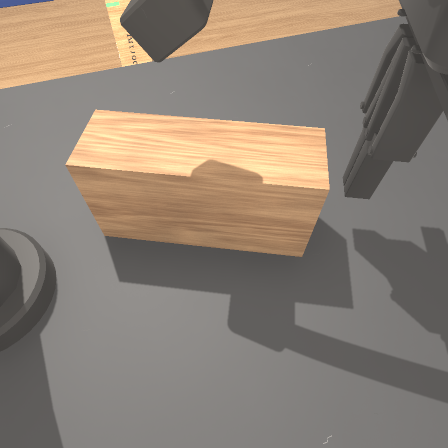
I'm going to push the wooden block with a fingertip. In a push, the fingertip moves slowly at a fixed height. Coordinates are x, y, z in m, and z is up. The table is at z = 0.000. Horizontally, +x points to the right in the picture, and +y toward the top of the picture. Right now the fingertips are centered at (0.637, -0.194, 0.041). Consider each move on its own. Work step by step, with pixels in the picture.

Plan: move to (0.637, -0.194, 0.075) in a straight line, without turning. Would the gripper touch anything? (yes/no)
Path of the gripper's tip: (355, 187) to (374, 151)
Height above the table: 0.041 m to 0.075 m
Nothing is in the way.
Answer: no

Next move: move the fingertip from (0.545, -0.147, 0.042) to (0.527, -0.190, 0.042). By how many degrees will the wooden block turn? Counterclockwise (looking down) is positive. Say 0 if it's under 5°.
Center of mass: (204, 187)
Path: (227, 141) to (203, 182)
Looking along the push, its line passes 0.001 m right of the center of mass.
That leaves almost no lever to turn it.
Answer: 0

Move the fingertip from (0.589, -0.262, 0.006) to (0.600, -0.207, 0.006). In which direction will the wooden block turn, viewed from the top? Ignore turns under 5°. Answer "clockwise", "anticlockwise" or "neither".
Center of mass: (204, 187)
Path: (293, 296) to (297, 230)
Looking along the push, its line passes 0.074 m right of the center of mass.
Pushing on the right turns it counterclockwise.
Answer: anticlockwise
